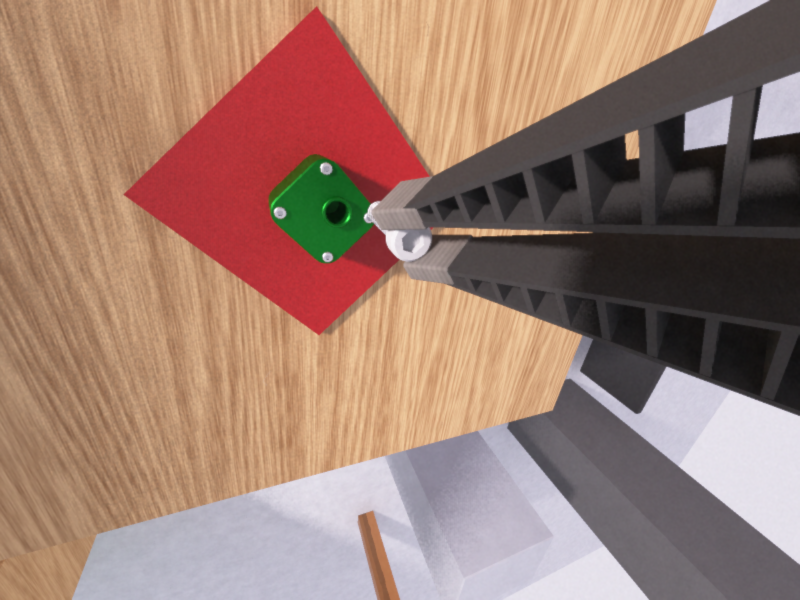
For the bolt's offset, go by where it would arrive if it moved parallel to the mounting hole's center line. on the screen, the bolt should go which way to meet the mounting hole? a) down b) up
a
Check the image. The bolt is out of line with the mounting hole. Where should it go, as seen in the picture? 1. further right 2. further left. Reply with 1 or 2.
2
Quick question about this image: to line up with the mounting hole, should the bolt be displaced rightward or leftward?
It should be displaced leftward.
